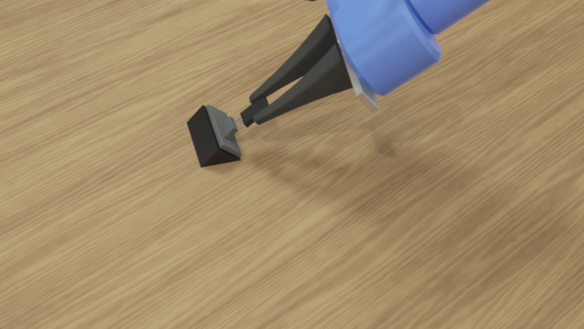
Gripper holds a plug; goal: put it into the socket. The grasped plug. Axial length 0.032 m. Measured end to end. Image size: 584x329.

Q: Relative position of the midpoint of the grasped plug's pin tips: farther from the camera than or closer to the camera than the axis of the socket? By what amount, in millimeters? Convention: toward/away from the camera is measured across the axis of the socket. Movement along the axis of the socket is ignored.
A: closer, 5 mm
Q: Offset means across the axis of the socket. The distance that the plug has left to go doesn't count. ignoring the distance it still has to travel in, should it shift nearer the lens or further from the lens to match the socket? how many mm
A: further from the lens, 5 mm
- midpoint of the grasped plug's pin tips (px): (236,126)
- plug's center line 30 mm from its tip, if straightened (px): (260,100)
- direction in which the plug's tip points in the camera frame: [-0.78, 0.58, 0.24]
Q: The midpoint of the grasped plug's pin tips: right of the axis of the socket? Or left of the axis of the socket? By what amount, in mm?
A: right, 3 mm
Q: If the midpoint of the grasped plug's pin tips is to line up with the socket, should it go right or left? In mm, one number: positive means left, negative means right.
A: 3
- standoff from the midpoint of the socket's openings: 1 mm
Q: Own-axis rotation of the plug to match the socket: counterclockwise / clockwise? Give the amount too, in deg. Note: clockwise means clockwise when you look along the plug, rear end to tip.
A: Can't tell exactly from this view: somewhere between 9 deg clockwise and 24 deg counterclockwise. A closer look or another angle would help.
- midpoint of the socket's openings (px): (233,123)
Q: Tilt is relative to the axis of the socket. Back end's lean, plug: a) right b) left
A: a
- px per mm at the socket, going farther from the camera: 0.5
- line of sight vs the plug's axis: 74 deg
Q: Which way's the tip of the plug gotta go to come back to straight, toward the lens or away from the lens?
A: Away
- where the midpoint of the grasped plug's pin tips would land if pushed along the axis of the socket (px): (235,127)
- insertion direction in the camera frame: [-0.66, 0.66, 0.37]
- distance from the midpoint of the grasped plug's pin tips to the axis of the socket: 6 mm
